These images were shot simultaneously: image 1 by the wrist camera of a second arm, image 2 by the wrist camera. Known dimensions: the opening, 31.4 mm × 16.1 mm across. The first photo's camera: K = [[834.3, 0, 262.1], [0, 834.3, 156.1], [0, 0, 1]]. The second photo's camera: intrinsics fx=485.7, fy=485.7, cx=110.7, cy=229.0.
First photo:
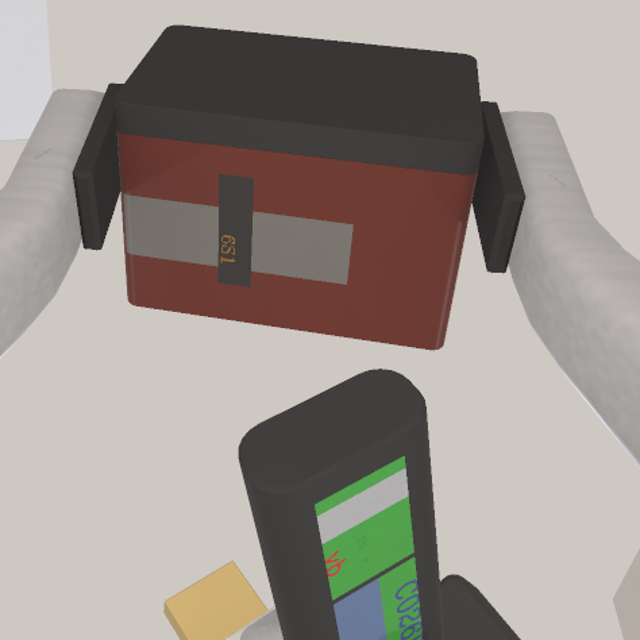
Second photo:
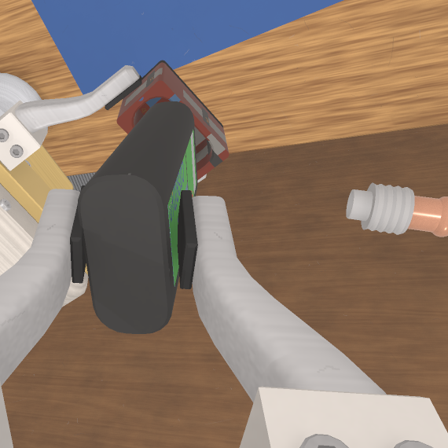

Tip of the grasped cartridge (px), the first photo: (332, 424)
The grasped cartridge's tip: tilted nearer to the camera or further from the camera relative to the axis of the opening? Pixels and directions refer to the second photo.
Further
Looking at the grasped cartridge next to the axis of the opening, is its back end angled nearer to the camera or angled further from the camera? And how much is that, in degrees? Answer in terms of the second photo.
Nearer, 9°
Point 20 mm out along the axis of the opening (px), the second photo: (172, 162)
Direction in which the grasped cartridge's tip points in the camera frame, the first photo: [-0.15, -0.85, -0.50]
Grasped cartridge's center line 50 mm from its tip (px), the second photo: (142, 221)
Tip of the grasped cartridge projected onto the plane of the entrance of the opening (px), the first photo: (351, 250)
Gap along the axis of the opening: 32.2 mm
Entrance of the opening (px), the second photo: (173, 138)
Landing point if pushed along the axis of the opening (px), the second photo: (172, 114)
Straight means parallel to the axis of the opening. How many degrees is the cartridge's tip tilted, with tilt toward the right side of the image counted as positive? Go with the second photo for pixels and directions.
6°
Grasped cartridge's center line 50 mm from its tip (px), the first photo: (363, 618)
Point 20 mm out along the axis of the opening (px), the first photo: (286, 385)
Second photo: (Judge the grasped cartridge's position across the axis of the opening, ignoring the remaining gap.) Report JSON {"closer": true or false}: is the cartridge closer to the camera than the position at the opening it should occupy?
{"closer": true}
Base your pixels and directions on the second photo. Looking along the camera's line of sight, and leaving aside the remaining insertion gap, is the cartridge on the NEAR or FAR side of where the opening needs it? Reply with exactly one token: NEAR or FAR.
NEAR
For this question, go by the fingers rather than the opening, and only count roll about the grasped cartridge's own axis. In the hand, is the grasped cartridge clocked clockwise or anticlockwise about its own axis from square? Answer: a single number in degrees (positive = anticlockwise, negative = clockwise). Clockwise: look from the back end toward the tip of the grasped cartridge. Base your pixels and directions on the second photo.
9
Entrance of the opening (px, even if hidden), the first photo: (293, 269)
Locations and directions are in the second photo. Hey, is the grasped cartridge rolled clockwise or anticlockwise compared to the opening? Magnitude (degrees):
Clockwise, 37°
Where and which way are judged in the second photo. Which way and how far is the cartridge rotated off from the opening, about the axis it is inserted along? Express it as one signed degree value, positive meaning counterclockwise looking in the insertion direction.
-37°
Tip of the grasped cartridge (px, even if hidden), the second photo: (171, 153)
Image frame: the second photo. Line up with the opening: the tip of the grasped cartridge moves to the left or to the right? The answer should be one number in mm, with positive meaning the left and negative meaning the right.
-0.4
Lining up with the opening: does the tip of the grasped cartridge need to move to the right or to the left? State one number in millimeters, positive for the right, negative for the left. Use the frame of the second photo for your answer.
0.4
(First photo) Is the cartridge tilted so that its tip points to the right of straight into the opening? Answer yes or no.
no
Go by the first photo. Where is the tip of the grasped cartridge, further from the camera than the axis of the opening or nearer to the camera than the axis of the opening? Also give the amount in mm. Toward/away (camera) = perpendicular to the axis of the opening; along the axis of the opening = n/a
Further, 5.1 mm
